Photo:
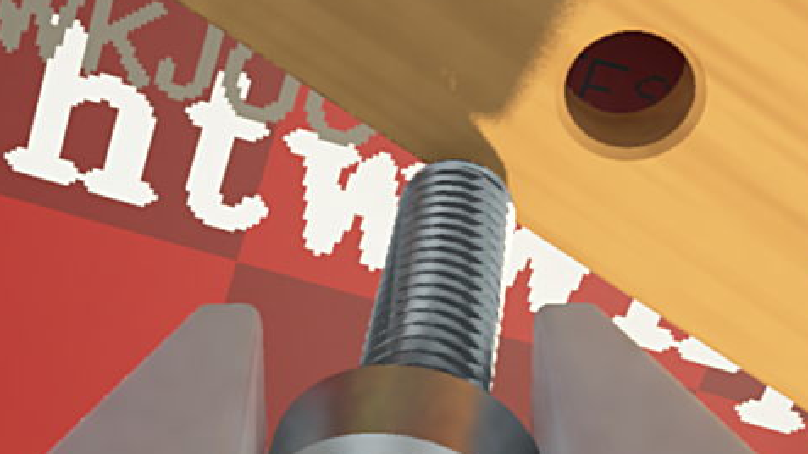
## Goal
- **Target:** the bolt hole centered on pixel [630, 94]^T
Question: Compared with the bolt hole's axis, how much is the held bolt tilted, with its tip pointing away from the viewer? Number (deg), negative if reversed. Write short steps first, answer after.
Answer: If it were straight, the held bolt would be seen about 29° from end-on
It's seen about 34° from end-on
Its back end leans 34 - 29 = 5° away from the viewer, so its tip points toward the viewer
=> -5
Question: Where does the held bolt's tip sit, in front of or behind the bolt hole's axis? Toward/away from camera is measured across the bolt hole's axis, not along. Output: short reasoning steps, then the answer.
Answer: Tip at (457, 205), bolt hole at (630, 94)
Gap along the axis ≈ 1.8 mm
Pushed straight in, it lands at (457, 195)
Its miss has a component of 85.7 px away from the viewer
Scale that way ≈ 10.56 px/mm
Offset = 85.7 / 10.56 = 8.1 mm
=> behind
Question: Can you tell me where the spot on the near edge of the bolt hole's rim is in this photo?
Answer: (626, 34)
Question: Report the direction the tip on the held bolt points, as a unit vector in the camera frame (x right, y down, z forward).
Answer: [0.19, -0.48, 0.86]
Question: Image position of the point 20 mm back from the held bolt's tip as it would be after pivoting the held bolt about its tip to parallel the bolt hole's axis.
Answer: (457, 334)
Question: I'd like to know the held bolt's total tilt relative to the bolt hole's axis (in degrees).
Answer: 7
